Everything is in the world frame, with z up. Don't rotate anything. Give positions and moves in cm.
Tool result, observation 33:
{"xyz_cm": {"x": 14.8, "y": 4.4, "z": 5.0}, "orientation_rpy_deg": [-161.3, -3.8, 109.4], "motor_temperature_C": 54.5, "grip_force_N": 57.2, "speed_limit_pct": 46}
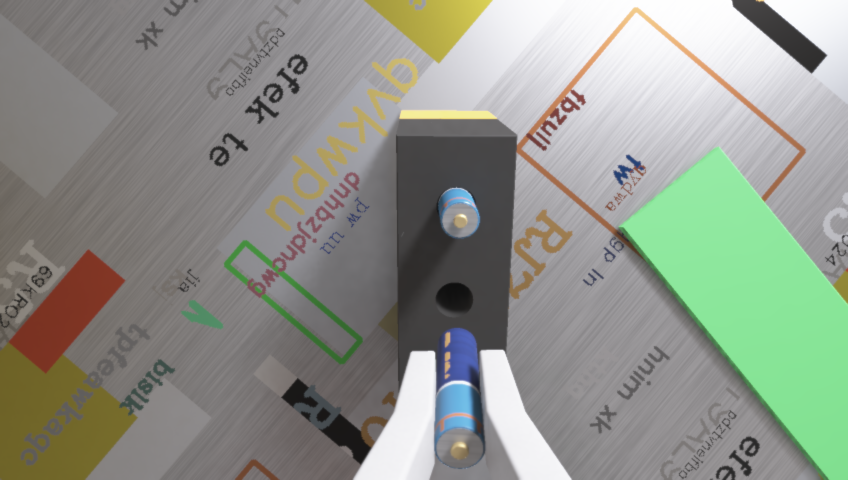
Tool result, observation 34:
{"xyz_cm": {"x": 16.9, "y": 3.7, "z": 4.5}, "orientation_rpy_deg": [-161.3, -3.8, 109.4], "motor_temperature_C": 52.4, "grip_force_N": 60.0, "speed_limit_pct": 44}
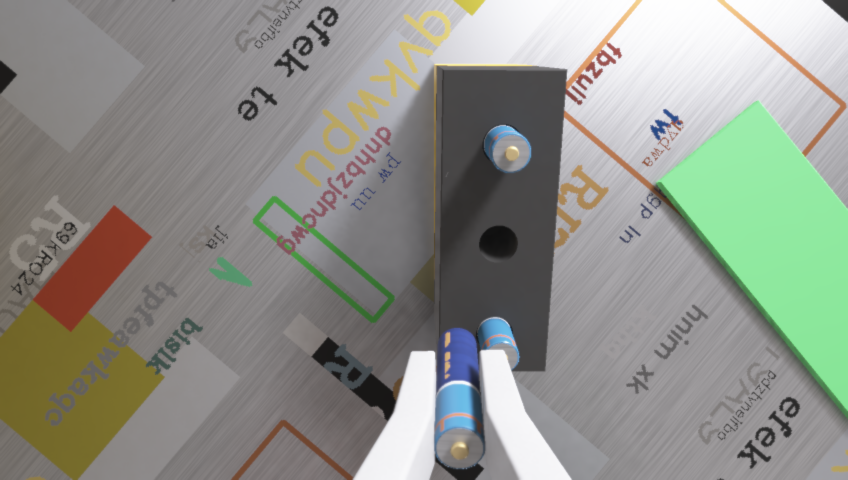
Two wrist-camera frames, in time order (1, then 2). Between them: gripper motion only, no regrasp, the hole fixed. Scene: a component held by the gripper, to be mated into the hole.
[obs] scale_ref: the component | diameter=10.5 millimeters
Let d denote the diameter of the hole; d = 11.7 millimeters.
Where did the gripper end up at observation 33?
{"x": 14.8, "y": 4.4, "z": 5.0}
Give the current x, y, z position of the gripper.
{"x": 16.9, "y": 3.7, "z": 4.5}
